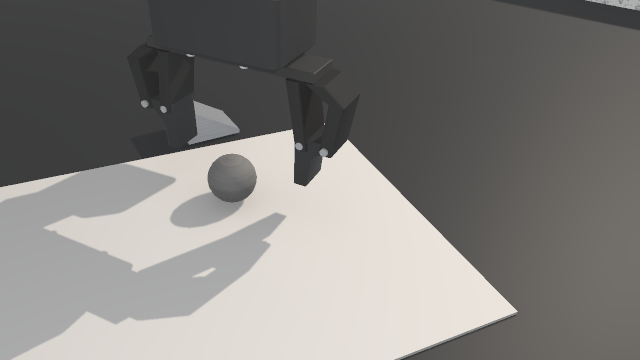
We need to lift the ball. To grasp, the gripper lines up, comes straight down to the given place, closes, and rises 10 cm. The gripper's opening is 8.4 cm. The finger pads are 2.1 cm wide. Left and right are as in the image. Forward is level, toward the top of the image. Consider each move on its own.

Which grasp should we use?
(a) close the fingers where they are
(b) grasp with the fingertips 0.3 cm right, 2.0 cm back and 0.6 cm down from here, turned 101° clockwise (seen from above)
(b)

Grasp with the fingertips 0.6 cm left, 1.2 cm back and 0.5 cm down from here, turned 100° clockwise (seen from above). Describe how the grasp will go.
It's held firmly, and lifts cleanly.

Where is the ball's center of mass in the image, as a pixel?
[232, 178]

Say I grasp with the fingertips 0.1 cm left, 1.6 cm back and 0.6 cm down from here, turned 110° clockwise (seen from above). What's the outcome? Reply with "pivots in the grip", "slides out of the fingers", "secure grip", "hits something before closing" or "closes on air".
secure grip

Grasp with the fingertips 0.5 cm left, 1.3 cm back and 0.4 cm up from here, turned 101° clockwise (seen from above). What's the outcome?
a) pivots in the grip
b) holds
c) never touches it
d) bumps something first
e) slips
e

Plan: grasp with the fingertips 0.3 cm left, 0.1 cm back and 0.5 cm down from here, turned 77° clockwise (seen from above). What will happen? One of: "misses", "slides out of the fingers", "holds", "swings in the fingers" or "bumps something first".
holds

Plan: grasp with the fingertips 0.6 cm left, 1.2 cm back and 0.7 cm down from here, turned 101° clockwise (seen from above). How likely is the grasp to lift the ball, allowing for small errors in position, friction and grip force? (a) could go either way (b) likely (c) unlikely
b

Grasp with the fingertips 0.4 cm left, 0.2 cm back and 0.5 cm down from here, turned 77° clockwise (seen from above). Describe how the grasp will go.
It's held firmly, and lifts cleanly.
